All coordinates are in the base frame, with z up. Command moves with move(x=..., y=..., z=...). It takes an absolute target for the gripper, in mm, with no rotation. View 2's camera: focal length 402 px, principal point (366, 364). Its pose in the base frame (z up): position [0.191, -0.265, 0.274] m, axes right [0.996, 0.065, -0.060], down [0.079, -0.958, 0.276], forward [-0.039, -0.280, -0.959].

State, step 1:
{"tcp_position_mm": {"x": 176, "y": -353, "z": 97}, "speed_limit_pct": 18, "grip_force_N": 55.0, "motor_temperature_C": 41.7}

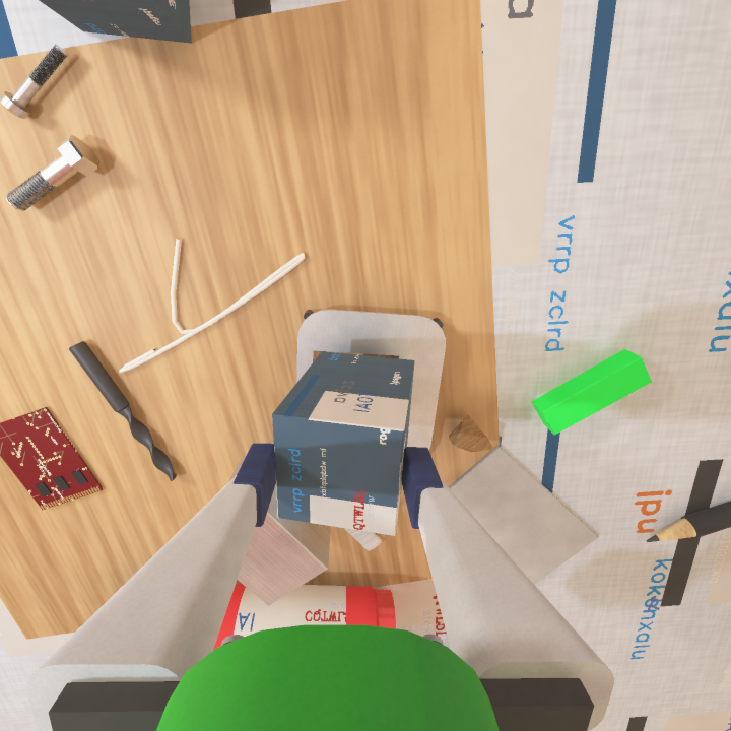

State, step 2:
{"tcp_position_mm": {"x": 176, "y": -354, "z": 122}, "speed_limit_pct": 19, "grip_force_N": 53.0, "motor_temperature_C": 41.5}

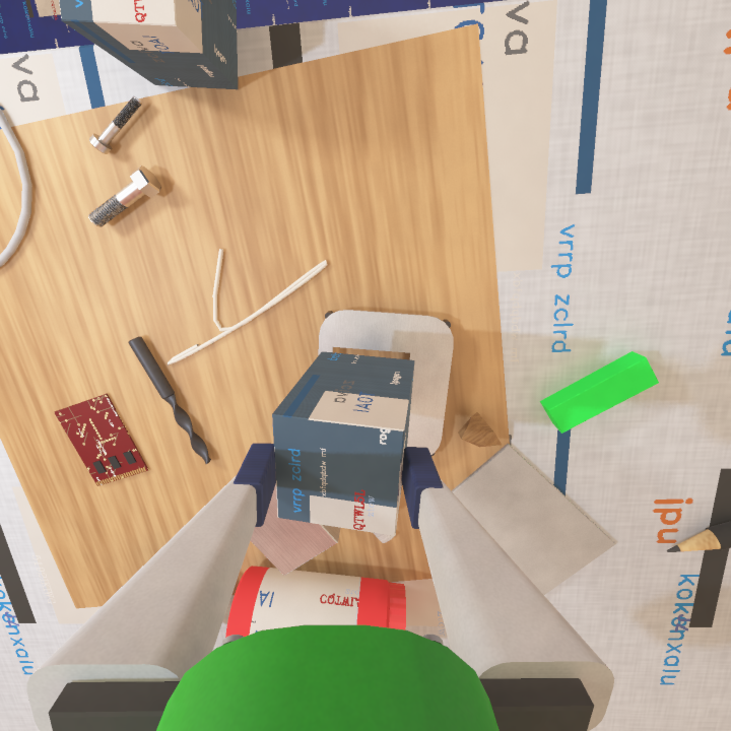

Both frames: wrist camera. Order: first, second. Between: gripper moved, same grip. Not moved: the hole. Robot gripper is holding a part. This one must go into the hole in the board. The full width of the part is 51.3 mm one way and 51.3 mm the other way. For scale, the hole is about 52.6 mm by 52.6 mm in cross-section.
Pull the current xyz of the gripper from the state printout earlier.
{"x": 176, "y": -354, "z": 122}

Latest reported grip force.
53.0 N

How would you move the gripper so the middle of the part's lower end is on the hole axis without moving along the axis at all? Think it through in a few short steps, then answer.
Now at {"x": 176, "y": -354, "z": 122}
Move by {"x": 0, "y": -10, "z": 0}
x: 176 + 0 = 176
y: -354 - 10 = -364
z: 122 + 0 = 122
Answer: move(x=176, y=-364, z=122)

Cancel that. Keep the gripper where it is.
move(x=176, y=-354, z=122)
